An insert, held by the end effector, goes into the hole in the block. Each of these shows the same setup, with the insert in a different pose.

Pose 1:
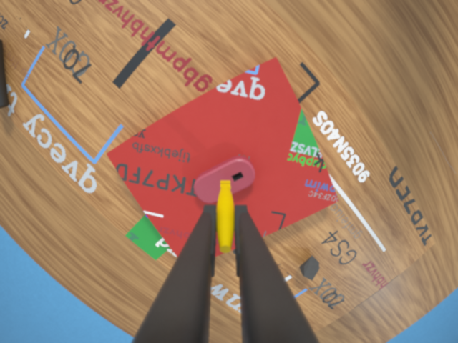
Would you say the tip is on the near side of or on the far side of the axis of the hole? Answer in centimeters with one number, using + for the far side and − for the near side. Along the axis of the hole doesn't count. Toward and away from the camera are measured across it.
+0.25
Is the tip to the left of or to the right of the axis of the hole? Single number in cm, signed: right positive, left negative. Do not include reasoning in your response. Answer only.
-0.78
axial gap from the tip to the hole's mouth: 0.58 cm

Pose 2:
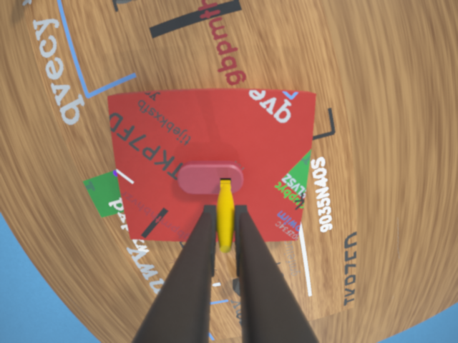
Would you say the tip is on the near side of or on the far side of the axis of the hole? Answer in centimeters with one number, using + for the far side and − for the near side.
0.00
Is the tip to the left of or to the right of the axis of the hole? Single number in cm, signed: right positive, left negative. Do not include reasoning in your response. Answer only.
0.00
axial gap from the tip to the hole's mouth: 0.28 cm

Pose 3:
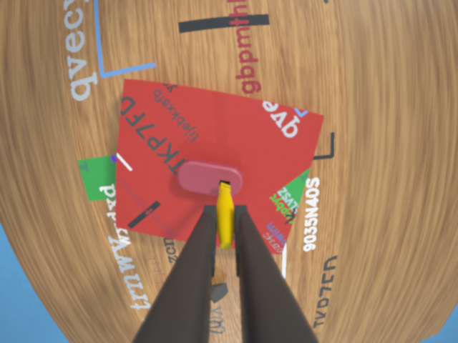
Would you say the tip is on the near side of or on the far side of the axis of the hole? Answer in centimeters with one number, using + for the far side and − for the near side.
-0.01
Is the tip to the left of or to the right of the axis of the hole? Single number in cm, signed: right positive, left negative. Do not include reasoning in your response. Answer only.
0.00
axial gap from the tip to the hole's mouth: 0.44 cm
